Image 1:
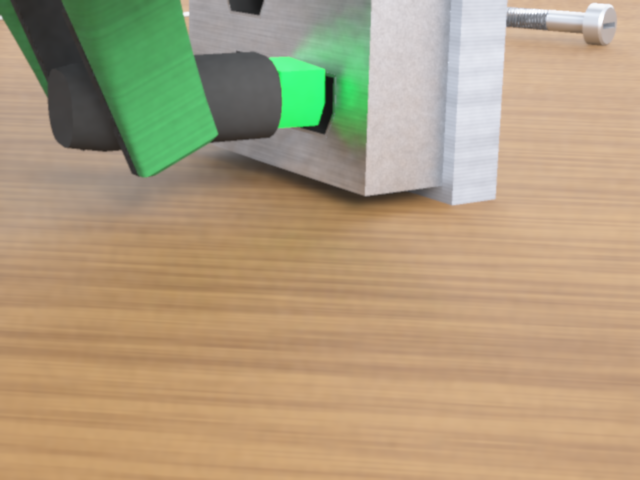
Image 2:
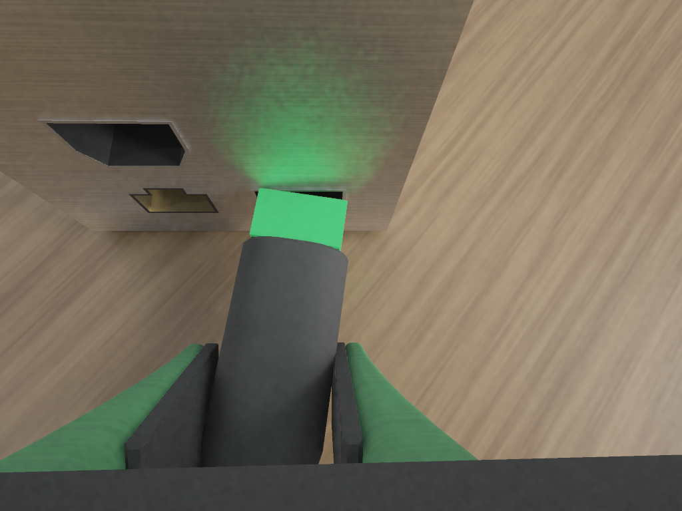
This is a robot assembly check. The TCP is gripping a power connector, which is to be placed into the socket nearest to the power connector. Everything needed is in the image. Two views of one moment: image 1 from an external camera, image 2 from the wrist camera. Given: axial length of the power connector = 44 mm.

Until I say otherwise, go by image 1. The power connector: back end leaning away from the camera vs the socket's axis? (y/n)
yes
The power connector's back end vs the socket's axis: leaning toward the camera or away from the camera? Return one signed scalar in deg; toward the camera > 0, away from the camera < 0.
-8
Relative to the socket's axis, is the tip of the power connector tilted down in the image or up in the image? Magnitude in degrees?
0°
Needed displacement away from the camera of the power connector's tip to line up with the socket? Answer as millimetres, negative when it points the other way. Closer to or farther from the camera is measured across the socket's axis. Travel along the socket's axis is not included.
+1
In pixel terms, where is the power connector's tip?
[306, 91]
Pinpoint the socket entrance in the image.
[309, 101]
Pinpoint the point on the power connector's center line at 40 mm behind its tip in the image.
[86, 106]
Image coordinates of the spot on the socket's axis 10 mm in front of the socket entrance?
[261, 105]
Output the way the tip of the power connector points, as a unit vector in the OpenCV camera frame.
[0.90, -0.11, 0.42]
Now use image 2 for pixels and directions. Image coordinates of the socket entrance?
[300, 203]
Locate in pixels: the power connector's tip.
[304, 205]
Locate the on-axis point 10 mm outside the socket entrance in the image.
[299, 256]
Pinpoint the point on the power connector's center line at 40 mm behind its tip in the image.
[261, 454]
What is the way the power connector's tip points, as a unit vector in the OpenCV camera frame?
[0.13, -0.95, 0.29]
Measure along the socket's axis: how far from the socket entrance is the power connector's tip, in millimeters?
1 mm
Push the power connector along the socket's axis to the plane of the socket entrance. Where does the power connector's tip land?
[304, 199]
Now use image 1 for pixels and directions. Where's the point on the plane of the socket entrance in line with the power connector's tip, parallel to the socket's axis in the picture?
[312, 90]
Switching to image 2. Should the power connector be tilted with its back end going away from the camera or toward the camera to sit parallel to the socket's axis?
toward
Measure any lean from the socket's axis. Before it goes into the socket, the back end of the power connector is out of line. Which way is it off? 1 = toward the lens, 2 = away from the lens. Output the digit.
2
